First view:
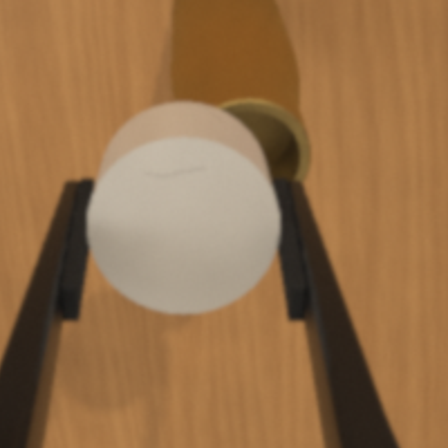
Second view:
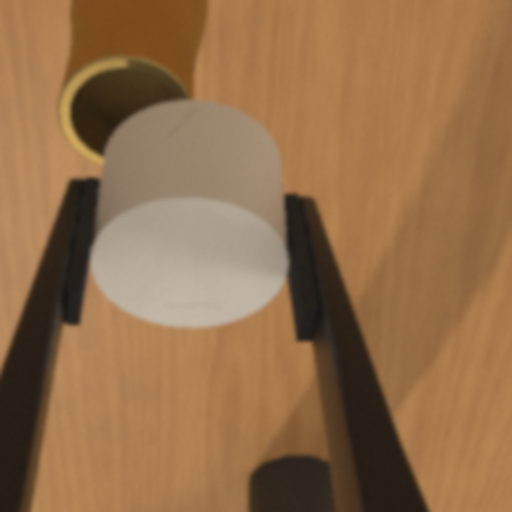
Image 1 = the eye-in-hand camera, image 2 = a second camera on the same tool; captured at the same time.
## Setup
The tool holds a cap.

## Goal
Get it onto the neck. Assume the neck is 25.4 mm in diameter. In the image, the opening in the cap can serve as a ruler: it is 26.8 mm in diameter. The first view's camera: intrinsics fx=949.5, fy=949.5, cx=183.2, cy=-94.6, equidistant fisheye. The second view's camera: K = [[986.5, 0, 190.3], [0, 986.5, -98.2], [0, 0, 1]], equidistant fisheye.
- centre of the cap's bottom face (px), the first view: [183, 182]
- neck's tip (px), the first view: [247, 159]
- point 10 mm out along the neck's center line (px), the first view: [251, 181]
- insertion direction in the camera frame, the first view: [0.00, -0.16, 0.99]
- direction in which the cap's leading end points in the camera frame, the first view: [0.00, -0.03, 1.00]
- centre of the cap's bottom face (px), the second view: [191, 167]
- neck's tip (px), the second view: [125, 116]
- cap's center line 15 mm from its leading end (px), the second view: [190, 228]
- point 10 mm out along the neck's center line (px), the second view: [121, 146]
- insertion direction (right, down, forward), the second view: [0.01, -0.34, 0.94]
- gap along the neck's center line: 13 mm
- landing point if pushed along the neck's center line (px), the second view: [192, 128]
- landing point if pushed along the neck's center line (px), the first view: [183, 154]
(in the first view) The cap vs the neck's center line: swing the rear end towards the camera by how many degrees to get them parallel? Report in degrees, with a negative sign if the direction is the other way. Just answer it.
-7
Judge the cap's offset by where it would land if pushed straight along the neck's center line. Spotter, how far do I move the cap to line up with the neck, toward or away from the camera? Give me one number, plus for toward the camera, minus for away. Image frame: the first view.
-2 mm
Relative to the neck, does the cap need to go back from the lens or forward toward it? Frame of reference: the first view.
Back from the lens, 2 mm.
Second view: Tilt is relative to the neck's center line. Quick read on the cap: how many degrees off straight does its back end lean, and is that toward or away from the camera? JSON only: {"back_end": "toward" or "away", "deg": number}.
{"back_end": "away", "deg": 7}
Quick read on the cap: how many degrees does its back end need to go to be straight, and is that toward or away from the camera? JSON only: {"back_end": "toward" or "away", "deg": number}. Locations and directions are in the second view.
{"back_end": "toward", "deg": 7}
